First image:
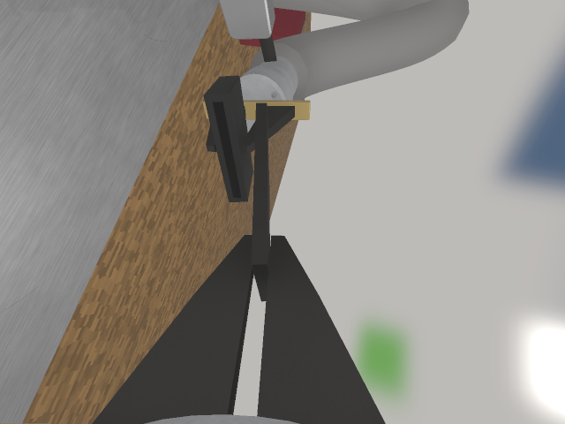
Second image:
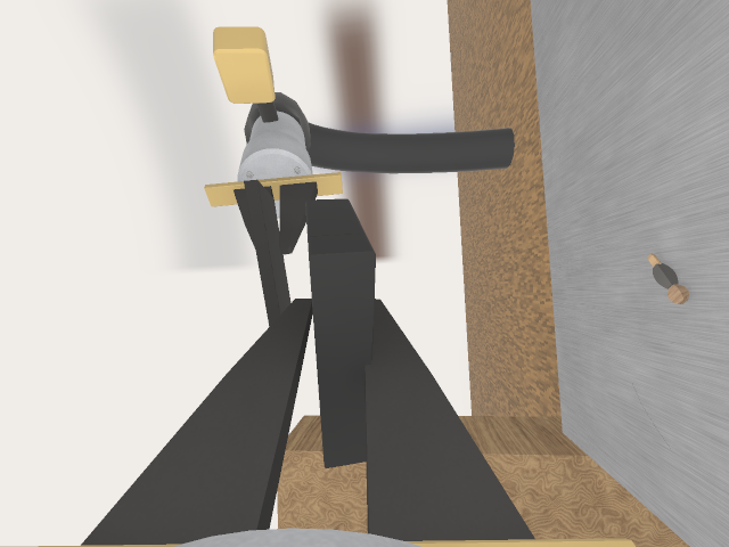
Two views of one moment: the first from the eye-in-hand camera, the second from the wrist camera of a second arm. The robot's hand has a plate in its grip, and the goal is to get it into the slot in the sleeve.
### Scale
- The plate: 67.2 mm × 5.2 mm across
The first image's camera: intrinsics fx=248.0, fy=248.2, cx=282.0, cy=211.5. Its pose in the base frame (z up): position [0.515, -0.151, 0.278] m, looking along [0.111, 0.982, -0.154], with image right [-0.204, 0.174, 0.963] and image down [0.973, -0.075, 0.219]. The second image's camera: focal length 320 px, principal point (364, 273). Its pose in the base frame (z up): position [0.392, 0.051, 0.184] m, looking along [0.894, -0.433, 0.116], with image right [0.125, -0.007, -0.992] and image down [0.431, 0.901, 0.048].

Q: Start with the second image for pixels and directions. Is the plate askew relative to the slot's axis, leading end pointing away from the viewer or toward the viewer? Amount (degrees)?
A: 21° toward
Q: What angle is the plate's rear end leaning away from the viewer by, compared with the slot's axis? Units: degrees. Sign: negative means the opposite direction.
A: 21
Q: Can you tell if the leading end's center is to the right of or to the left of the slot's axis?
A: left
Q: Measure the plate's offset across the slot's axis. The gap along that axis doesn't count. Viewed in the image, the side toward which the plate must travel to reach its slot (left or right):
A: Right
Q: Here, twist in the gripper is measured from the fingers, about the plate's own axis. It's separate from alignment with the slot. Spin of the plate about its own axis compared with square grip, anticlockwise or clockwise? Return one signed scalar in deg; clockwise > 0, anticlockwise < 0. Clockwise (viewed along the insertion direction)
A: 0
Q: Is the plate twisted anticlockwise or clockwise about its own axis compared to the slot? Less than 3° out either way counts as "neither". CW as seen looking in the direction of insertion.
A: clockwise
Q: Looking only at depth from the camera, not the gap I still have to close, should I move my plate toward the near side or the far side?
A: Toward the far side.
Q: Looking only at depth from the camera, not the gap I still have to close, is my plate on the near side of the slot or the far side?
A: It's on the near side.
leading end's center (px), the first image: (264, 152)
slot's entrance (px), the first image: (228, 156)
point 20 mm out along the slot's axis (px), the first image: (223, 172)
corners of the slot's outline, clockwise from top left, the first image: (212, 102), (222, 101), (241, 197), (233, 198)
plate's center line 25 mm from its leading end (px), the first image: (263, 187)
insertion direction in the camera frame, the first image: [0.01, -0.65, 0.76]
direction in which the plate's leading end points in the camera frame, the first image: [-0.03, -0.87, 0.49]
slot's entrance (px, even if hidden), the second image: (331, 296)
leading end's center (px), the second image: (265, 266)
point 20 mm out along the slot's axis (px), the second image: (327, 272)
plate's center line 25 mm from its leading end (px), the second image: (271, 261)
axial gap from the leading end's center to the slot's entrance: 0.0129 m
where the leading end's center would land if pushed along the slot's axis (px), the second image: (262, 283)
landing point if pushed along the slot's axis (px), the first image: (265, 142)
